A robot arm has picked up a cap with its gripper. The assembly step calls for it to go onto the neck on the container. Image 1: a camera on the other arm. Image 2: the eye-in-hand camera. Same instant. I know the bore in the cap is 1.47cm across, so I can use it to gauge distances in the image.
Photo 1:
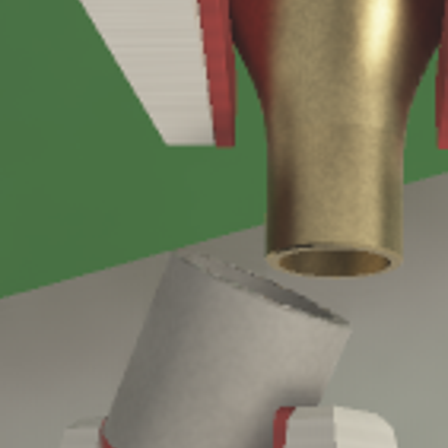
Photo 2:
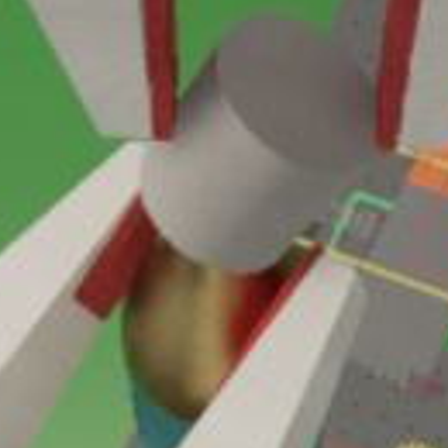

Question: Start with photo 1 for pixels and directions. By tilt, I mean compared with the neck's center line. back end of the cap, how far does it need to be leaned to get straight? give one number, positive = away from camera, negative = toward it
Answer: -18°
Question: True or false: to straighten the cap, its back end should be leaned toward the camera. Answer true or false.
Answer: true
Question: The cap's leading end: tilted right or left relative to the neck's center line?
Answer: right
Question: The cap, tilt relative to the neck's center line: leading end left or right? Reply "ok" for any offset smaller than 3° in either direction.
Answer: right
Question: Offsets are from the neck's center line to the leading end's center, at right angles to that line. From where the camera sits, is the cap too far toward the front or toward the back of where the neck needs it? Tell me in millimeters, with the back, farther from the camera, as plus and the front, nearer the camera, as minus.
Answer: -8.3 mm
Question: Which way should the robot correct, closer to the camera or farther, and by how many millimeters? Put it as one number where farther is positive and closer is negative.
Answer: +8.3 mm
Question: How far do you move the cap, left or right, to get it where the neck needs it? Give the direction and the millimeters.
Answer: 7.0 mm right
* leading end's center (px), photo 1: [263, 287]
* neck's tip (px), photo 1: [334, 263]
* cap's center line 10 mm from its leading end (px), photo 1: [224, 382]
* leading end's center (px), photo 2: [216, 200]
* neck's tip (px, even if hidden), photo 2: [217, 151]
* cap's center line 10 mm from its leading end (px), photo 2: [259, 145]
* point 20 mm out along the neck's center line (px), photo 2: [210, 16]
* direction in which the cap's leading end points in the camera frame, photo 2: [-0.46, 0.36, 0.81]
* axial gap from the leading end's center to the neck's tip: 4.4 mm
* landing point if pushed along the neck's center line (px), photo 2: [217, 226]
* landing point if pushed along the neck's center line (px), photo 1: [264, 241]
